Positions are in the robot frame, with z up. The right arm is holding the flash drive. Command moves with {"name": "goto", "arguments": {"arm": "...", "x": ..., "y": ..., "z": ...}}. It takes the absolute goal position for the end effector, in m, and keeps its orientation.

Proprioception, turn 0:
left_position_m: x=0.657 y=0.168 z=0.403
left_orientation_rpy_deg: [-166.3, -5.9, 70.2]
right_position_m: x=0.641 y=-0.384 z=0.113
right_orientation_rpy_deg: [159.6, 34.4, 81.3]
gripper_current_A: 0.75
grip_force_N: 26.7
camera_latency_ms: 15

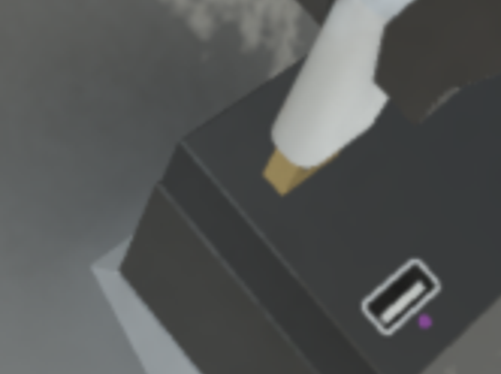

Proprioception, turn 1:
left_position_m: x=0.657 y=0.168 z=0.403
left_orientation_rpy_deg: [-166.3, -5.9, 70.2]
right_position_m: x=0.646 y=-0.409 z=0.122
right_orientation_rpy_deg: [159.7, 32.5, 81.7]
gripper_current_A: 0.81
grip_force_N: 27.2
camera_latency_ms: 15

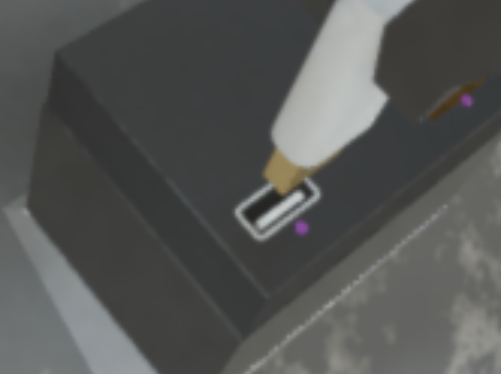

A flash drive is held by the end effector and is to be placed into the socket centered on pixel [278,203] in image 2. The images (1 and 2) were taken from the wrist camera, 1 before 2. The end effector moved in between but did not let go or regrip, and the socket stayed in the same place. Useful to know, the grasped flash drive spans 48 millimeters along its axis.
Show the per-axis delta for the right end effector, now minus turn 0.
x=0.005 y=-0.025 z=0.009
